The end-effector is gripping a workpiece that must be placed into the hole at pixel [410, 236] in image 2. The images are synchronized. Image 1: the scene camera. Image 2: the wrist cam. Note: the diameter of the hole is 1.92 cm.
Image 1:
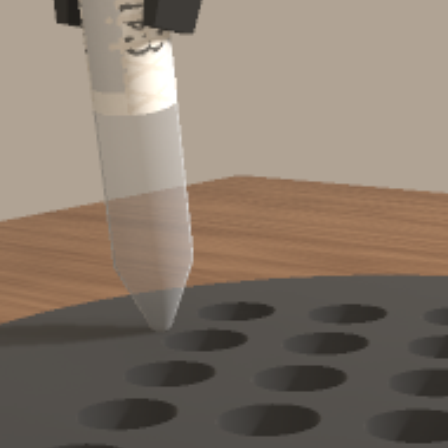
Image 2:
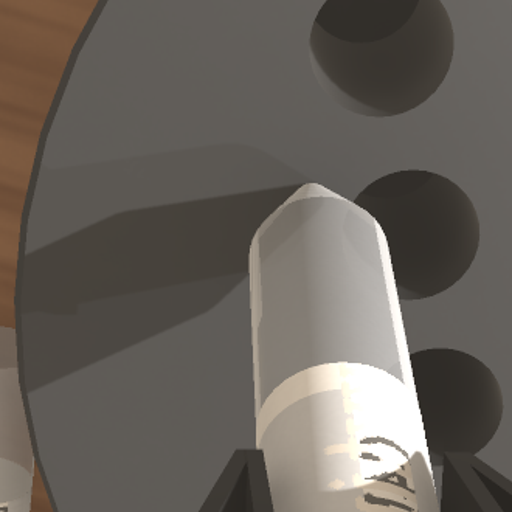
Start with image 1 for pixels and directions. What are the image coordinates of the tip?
x=161, y=327
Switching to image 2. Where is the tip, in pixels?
x=311, y=197
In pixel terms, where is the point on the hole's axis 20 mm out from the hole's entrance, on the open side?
x=423, y=287
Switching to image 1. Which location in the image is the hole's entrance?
x=205, y=340
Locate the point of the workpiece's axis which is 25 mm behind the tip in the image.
x=149, y=225
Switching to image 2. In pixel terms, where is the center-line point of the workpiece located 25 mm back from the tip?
x=322, y=294
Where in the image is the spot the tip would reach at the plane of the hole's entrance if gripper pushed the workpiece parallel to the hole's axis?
x=311, y=196
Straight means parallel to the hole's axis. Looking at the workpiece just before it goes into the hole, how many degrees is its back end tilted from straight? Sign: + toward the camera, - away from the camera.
-11°
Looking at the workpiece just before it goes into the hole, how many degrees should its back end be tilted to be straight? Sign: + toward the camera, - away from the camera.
+11°
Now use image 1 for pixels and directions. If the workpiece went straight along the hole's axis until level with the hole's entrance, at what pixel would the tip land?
x=161, y=329
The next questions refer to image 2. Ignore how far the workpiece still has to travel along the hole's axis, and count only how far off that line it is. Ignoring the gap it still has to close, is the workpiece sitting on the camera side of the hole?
Yes
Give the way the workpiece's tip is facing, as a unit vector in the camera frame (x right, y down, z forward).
[-0.01, -0.57, 0.82]
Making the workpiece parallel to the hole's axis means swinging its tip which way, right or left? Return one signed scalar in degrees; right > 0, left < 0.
0
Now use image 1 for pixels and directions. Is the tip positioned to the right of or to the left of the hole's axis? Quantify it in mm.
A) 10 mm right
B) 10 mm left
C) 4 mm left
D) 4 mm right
B
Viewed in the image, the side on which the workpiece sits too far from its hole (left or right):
Left
